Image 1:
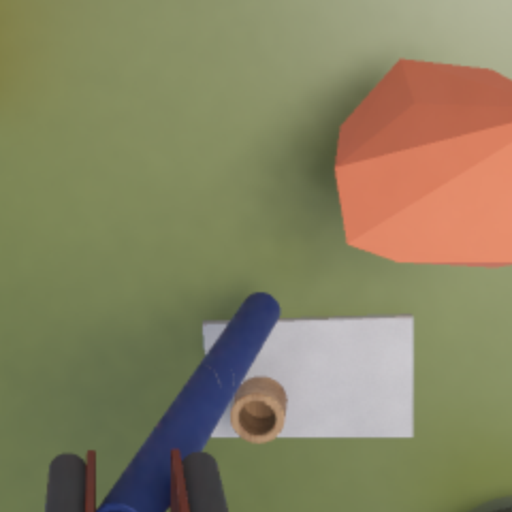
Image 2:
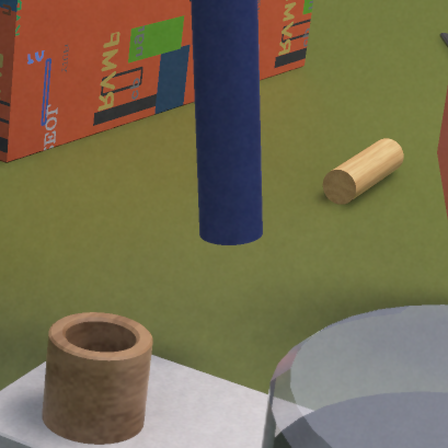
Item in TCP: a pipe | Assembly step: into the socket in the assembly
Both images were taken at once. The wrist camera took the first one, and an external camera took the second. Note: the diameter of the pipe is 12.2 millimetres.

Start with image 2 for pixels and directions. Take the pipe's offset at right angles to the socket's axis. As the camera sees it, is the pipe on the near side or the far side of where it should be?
the far side
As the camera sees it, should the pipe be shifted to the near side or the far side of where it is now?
the near side
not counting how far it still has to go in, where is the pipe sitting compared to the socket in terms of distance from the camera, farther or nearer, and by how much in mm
farther, 34.2 mm
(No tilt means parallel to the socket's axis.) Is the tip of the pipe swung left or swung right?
It's swung right.
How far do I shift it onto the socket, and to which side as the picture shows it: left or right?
21.6 mm to the left
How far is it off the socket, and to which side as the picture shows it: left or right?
21.6 mm to the right
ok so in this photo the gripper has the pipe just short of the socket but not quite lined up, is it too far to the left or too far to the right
too far to the right
